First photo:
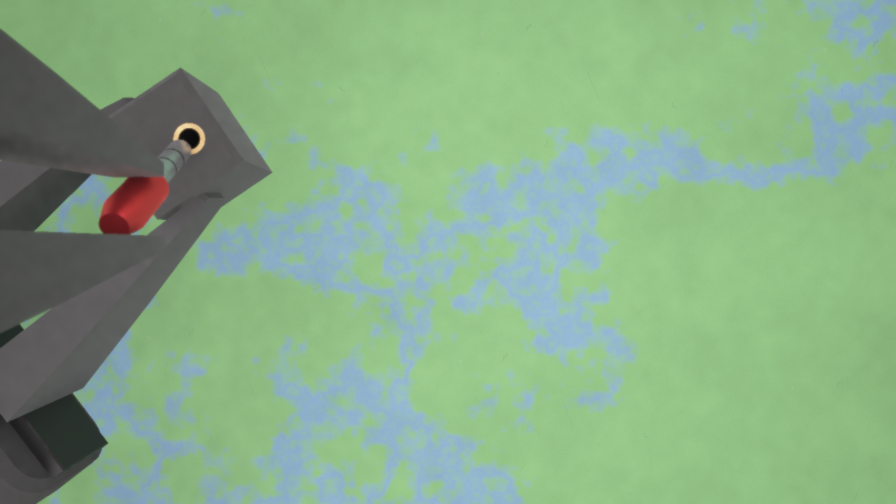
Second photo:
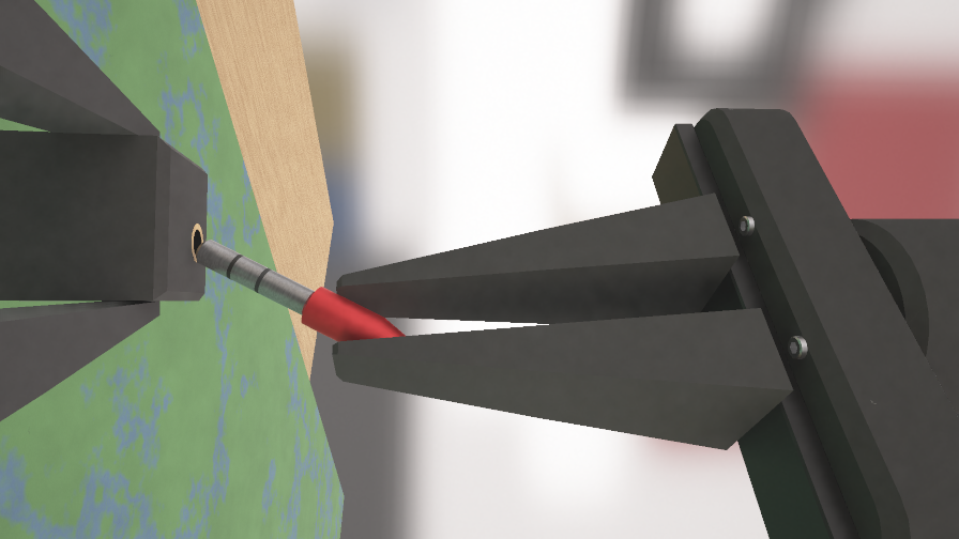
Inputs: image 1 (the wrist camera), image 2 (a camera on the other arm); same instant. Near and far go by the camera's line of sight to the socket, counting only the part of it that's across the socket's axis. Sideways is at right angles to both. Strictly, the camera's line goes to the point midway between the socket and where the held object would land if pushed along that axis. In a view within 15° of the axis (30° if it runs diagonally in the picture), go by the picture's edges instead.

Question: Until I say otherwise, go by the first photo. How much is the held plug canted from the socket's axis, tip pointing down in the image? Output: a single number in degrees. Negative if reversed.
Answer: -23

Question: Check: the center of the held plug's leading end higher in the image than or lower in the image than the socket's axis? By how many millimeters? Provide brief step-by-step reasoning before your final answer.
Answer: Tip at [181, 148], socket at [189, 138]
Gap along the axis ≈ 1.9 mm
Pushed straight in, it lands at [184, 149]
Its miss has a component of 12.1 px down in the image
Scale that way ≈ 3.29 px/mm
Offset = 12.1 / 3.29 = 3.7 mm
=> lower, 3.7 mm

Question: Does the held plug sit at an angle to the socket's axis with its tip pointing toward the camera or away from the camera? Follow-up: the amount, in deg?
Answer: away, 17 degrees
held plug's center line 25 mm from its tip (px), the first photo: [154, 179]
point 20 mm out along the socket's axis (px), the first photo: [157, 125]
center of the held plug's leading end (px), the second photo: [201, 249]
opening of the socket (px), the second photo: [197, 243]
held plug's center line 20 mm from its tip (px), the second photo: [275, 286]
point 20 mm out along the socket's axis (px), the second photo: [282, 244]
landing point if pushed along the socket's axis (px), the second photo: [193, 249]

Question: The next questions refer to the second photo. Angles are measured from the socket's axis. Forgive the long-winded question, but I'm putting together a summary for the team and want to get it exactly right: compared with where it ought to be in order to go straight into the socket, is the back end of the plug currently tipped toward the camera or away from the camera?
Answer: Toward

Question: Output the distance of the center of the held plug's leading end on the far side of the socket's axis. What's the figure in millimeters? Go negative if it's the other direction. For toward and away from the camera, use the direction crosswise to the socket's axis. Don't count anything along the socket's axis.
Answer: -3.3

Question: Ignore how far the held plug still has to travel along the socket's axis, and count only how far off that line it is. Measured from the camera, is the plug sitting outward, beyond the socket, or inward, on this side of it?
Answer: Inward
